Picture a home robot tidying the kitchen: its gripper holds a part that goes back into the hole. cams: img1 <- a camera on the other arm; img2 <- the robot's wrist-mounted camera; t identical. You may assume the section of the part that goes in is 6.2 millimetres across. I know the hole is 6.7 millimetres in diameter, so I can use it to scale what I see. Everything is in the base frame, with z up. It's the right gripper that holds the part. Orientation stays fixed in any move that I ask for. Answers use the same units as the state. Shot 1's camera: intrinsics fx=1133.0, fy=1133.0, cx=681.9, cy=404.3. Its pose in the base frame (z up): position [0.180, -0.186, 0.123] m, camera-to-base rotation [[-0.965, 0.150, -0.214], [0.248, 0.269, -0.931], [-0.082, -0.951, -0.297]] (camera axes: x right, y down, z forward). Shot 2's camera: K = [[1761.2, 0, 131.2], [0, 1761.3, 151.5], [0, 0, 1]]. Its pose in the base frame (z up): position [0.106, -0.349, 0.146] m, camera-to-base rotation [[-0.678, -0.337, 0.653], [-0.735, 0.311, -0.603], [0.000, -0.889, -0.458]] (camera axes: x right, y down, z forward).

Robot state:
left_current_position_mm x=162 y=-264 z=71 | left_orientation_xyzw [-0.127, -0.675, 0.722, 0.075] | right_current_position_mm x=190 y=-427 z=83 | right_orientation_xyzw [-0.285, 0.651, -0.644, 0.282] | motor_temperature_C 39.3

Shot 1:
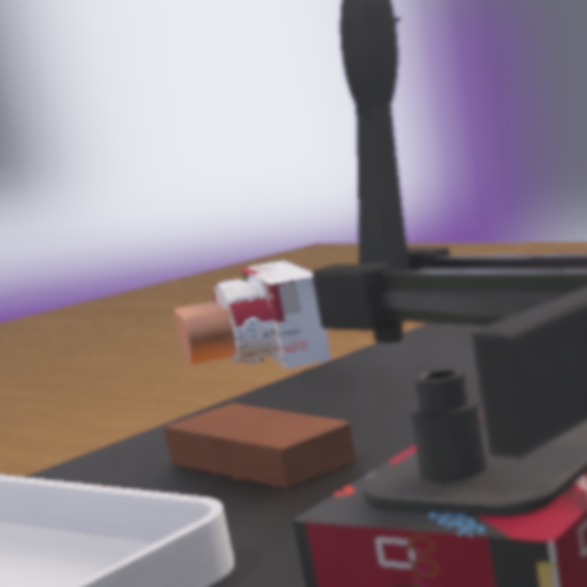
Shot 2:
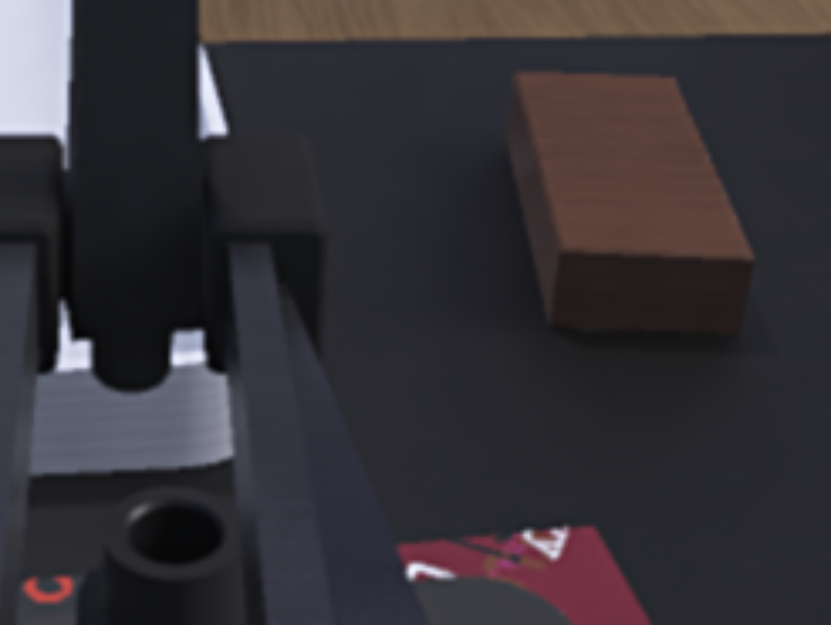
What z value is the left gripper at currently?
71 mm

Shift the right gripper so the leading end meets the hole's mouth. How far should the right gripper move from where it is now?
x=-9 y=4 z=-8

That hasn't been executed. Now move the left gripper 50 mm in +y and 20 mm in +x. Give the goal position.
x=182 y=-214 z=71
